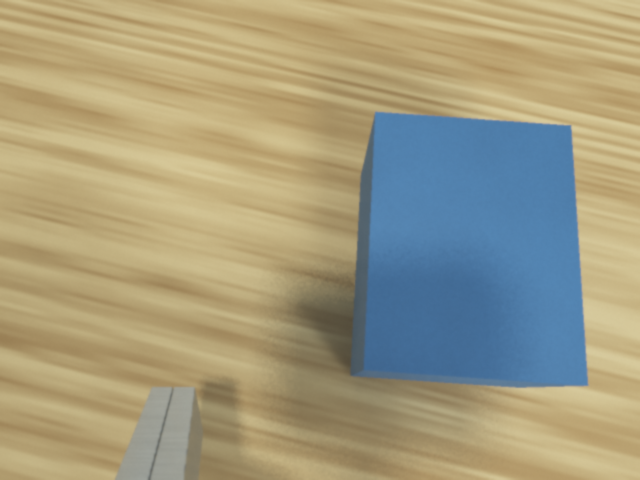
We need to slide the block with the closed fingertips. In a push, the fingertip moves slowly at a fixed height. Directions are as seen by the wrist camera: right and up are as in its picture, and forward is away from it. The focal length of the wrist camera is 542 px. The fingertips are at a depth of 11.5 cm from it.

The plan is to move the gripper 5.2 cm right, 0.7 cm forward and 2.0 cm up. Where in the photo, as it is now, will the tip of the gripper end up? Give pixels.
[417, 312]

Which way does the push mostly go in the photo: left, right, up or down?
right

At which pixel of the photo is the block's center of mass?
[452, 260]

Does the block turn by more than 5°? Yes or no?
Yes
